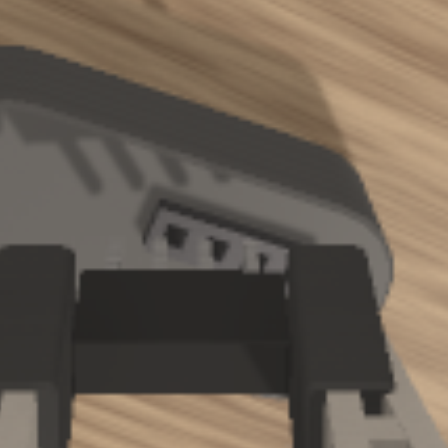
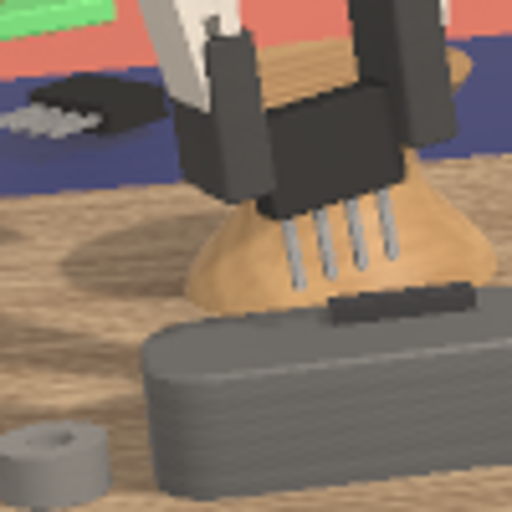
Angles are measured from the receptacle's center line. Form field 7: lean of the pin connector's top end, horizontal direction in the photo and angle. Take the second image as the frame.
Left, 5°

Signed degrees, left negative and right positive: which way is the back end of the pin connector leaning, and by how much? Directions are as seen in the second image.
-5°

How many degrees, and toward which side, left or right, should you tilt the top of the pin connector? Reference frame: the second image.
5 degrees, right

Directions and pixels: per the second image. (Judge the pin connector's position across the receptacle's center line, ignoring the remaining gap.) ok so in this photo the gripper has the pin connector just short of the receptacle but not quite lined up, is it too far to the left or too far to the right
too far to the left

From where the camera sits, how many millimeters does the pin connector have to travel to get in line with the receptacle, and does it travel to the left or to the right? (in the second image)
7.4 mm, to the right

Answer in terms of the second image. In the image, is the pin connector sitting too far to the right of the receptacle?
No
